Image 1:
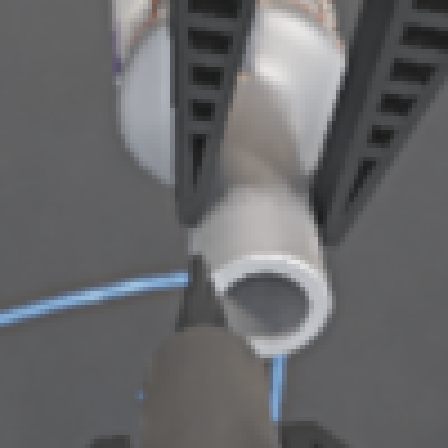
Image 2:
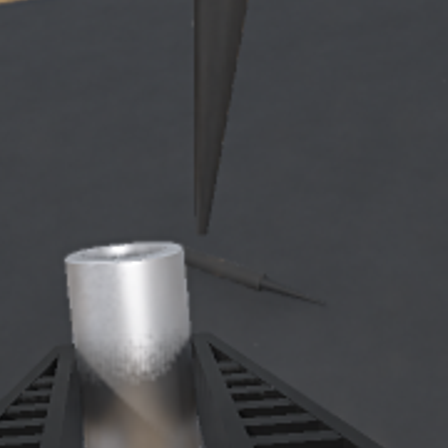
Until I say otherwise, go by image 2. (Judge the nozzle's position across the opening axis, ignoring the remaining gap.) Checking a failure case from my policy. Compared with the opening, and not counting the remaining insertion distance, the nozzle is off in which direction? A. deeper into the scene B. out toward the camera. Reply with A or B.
B

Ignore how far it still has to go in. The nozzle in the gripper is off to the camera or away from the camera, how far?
To the camera, 9.2 mm.

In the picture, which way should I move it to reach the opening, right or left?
left

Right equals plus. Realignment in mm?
-12.5 mm

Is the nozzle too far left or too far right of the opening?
right

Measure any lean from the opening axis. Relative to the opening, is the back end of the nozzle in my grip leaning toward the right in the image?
Yes

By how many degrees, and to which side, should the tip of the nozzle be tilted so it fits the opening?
8° to the right

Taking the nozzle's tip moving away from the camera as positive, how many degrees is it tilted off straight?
20°

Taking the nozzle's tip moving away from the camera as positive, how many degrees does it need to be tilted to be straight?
-20°

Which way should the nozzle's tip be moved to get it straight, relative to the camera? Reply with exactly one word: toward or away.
toward
